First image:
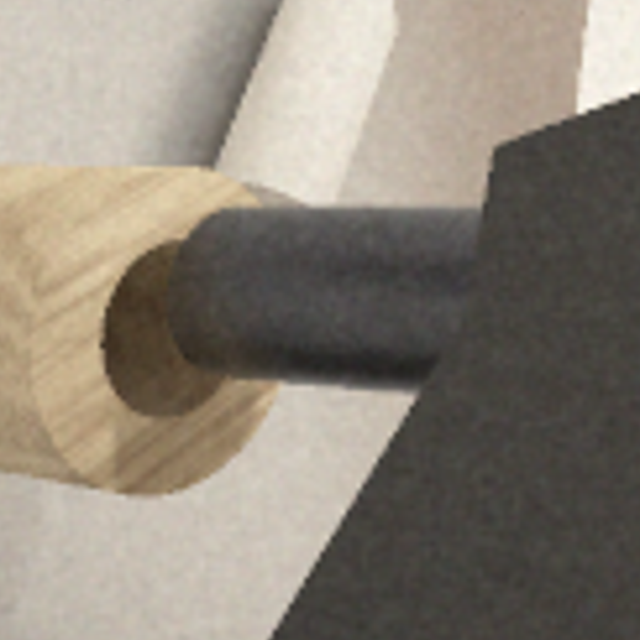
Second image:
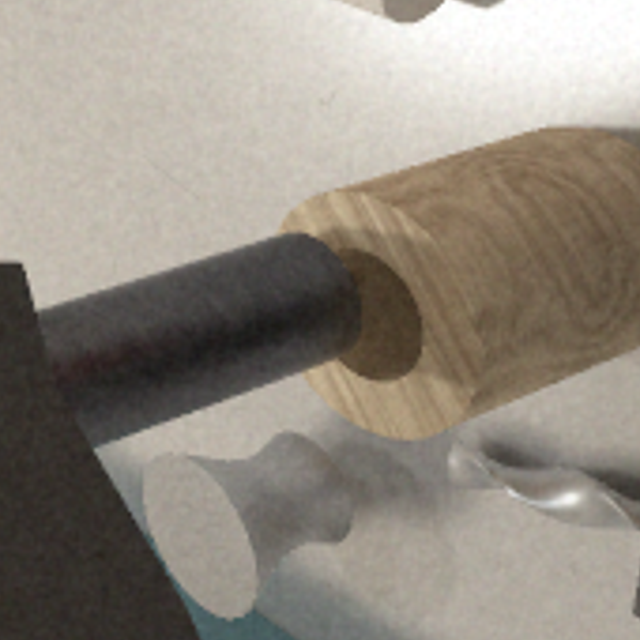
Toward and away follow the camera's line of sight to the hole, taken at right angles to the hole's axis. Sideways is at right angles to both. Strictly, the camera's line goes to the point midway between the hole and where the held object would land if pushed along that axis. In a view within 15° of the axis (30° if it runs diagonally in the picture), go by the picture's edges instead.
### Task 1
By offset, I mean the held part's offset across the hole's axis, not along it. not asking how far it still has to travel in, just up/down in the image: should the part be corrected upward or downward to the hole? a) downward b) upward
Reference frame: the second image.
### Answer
a
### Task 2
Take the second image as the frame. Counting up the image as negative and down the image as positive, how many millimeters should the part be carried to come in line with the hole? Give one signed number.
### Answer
+4.2 mm
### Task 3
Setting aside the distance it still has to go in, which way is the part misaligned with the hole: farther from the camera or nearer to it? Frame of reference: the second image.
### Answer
Farther
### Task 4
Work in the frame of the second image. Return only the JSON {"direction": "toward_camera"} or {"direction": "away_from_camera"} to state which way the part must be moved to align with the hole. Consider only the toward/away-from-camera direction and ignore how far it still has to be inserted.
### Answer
{"direction": "toward_camera"}
